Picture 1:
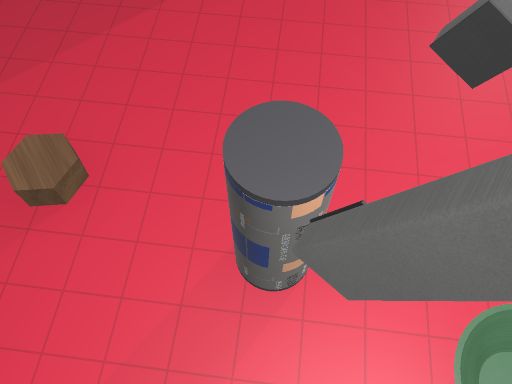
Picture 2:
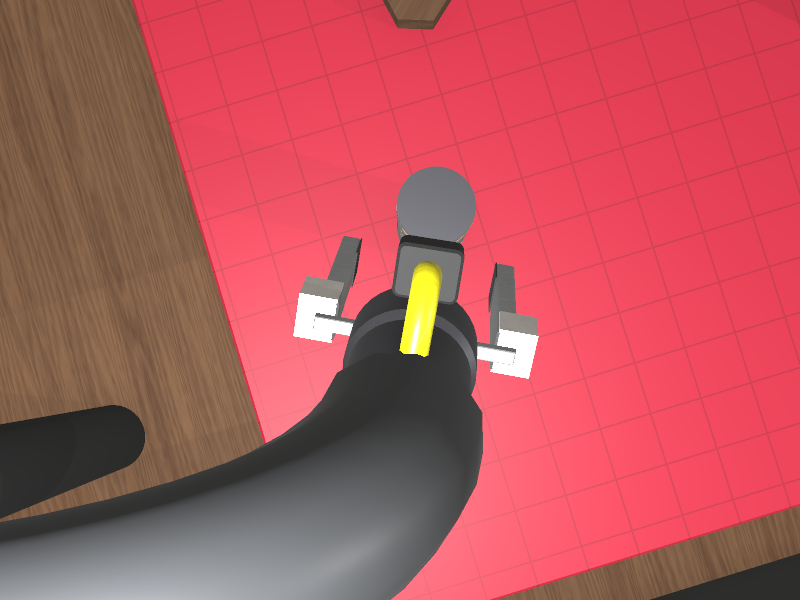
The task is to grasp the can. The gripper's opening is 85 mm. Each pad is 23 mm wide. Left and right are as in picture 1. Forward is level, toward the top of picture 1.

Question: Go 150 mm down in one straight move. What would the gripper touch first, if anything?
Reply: Nothing
